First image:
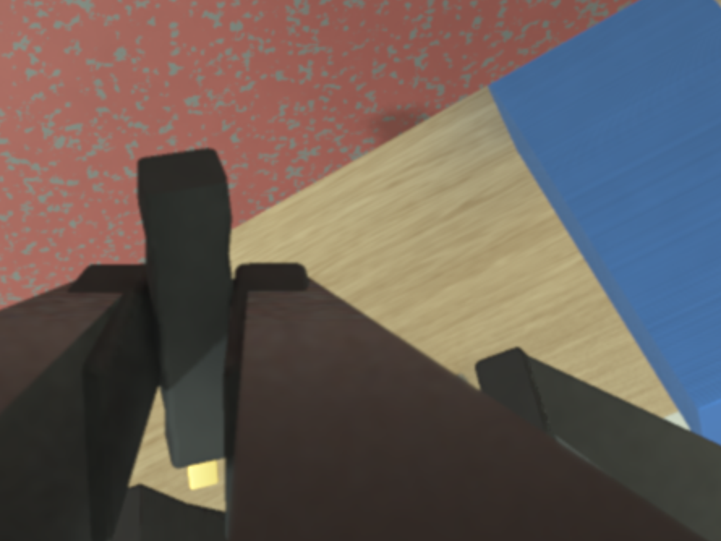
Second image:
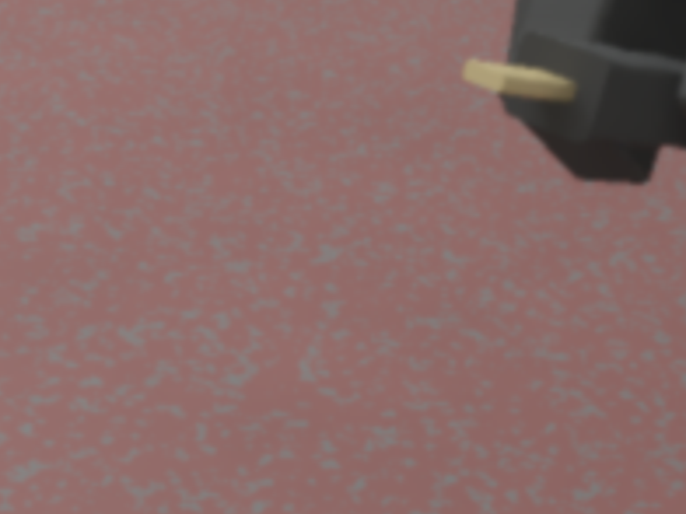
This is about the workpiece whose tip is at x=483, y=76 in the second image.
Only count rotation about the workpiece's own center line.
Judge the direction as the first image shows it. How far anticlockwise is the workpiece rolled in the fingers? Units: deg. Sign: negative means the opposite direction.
15
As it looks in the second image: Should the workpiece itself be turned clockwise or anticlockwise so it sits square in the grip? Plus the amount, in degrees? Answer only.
anticlockwise, 15 degrees
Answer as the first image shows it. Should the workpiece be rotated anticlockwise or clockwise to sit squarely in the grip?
clockwise
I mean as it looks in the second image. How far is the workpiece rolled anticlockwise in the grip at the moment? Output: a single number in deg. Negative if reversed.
-15
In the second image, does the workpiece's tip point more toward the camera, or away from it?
toward
